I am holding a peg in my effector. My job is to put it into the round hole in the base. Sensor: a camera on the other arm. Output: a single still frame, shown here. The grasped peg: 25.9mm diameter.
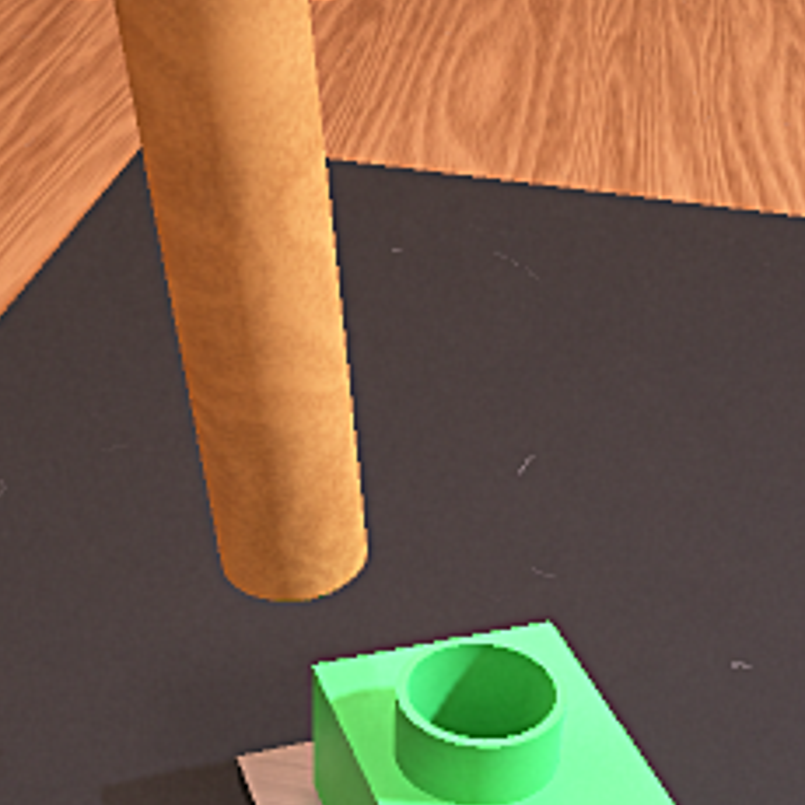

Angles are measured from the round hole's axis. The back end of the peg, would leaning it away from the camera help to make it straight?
Yes

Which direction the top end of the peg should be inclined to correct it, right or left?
It should be inclined to the right.

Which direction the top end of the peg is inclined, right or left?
It is inclined to the left.

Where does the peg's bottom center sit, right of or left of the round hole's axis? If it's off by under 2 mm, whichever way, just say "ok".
left

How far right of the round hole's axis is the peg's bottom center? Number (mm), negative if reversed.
-33.4

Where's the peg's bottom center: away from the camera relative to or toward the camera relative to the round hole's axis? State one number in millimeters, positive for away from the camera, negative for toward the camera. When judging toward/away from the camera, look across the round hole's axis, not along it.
24.5

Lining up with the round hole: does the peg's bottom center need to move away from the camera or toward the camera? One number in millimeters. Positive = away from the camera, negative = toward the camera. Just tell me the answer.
-24.5
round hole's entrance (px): [481, 689]
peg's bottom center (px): [296, 562]
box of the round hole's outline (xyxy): [406, 643, 556, 739]
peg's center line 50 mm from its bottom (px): [259, 315]
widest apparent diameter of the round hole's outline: 150 px
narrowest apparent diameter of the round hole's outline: 95 px
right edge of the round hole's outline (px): [556, 691]
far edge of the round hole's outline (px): [479, 643]
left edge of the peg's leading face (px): [235, 565]
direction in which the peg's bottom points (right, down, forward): [0.00, 0.73, 0.69]
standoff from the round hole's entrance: 8.0 mm
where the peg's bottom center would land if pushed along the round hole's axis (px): [296, 598]
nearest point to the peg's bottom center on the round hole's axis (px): [485, 653]
